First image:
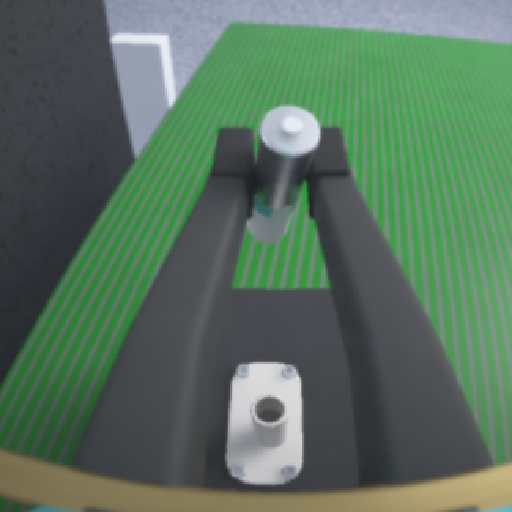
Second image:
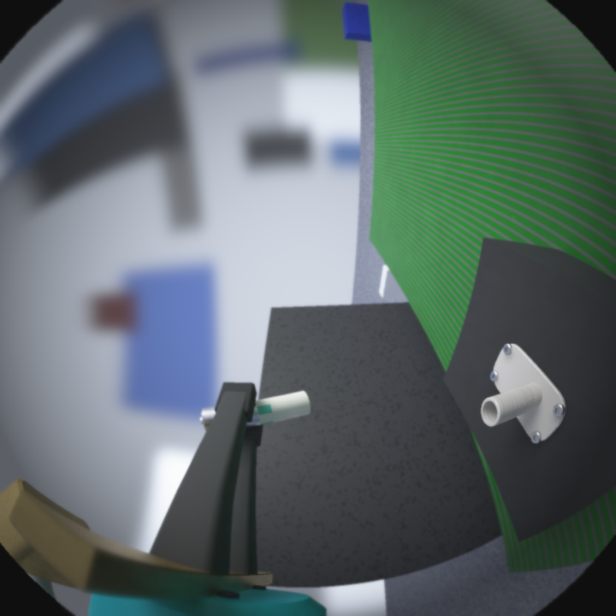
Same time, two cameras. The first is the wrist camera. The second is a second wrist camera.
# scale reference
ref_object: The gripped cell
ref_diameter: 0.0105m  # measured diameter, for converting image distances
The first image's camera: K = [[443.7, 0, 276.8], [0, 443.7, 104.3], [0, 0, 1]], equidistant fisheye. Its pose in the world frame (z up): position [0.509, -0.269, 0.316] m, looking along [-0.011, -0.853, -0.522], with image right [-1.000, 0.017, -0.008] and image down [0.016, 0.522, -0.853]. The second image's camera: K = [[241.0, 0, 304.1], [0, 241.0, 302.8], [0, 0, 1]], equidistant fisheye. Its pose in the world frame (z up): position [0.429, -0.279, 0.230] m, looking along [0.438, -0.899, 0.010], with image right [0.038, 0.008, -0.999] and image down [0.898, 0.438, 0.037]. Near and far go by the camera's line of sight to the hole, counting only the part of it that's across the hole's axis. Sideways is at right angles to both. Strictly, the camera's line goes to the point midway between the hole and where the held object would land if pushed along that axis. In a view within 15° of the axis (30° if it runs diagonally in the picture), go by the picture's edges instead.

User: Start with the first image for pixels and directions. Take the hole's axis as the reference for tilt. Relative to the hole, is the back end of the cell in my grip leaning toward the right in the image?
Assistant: Yes
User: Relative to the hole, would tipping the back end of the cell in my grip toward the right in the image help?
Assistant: No
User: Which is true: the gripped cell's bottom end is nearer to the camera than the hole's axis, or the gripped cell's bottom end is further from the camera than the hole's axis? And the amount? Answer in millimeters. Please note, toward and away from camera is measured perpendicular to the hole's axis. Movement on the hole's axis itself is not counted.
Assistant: further, 20.5 mm
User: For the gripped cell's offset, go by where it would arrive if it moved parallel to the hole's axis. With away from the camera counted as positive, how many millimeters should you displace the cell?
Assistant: -20.5 mm
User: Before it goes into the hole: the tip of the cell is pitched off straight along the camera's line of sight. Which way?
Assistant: Away from the lens
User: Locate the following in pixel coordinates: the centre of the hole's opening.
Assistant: [269, 409]
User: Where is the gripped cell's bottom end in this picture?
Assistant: [267, 224]
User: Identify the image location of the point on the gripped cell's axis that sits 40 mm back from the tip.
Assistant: [287, 141]
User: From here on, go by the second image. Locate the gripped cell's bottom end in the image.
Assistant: [306, 402]
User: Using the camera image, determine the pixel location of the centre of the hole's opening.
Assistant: [489, 412]
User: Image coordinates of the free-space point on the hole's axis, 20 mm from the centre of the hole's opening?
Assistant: [456, 422]
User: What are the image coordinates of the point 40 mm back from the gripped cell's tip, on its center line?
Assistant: [213, 419]
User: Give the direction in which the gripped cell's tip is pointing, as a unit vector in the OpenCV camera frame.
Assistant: [0.93, -0.09, 0.36]
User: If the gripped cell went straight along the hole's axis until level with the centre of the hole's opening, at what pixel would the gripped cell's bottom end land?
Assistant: [471, 381]
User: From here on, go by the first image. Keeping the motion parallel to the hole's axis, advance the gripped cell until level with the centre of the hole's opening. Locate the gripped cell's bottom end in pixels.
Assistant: [272, 363]
